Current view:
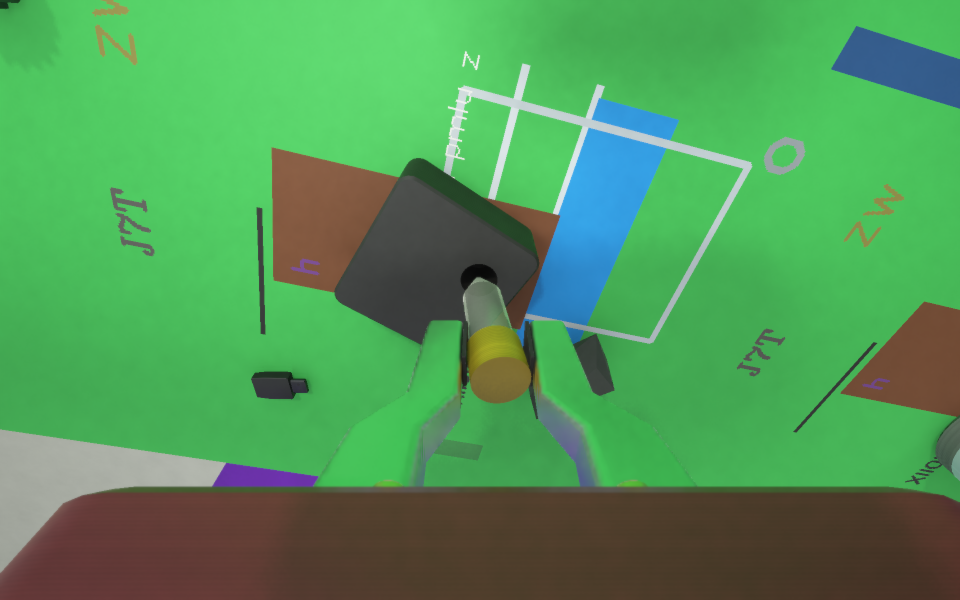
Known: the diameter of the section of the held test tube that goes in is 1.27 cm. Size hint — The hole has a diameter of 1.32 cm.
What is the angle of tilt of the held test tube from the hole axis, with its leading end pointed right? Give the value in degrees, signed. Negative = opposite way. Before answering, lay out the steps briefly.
Leading end at (478, 281)
50 mm back along its center line: (500, 378)
If it were straight, that would be at (477, 379)
The difference has a component of 23.2 px right
At about 4.04 px/mm, that's 23.2 / 4.04 = 5.7 mm
Its tail end leans asin(5.7 / 50) = 7° that way, so its leading end points left
Final answer: -7

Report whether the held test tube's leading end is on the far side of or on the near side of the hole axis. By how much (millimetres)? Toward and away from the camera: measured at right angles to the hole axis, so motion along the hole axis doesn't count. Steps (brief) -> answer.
Leading end at (478, 281), hole at (479, 280)
Gap along the axis ≈ 2.7 mm
Pushed straight in, it lands at (478, 277)
Its miss has a component of 2.8 px to the near side
Scale that way ≈ 2.48 px/mm
Offset = 2.8 / 2.48 = 1.1 mm
Final answer: Near side, 1.1 mm
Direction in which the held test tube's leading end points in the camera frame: [-0.11, -0.51, 0.85]
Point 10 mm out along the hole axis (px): (478, 294)
